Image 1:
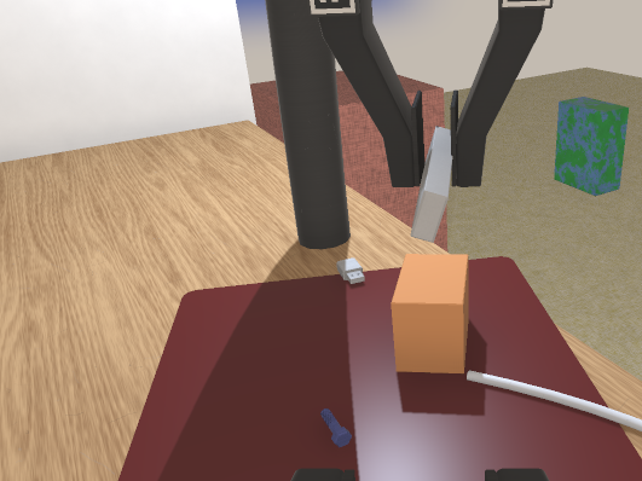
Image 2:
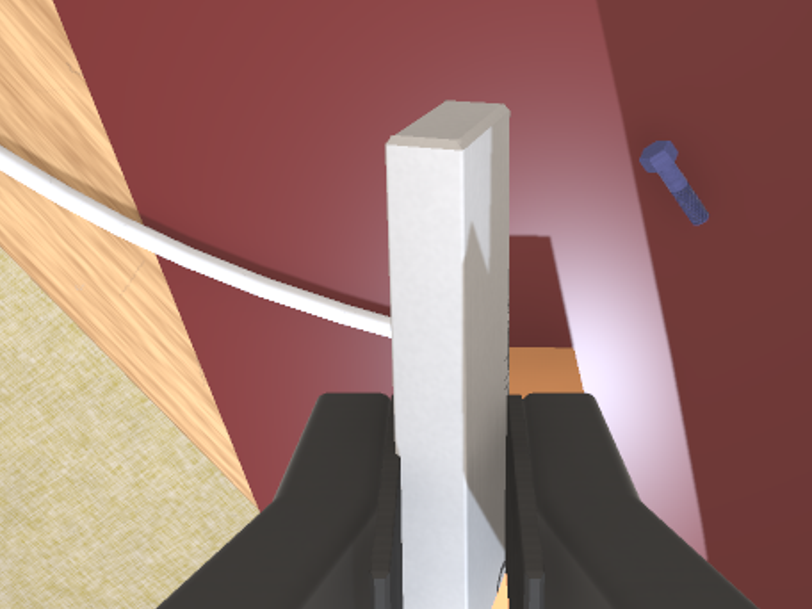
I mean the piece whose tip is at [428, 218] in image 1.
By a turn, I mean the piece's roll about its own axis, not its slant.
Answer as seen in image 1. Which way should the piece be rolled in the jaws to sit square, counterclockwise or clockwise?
counterclockwise
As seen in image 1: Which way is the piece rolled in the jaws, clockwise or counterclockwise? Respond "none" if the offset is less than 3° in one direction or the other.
clockwise
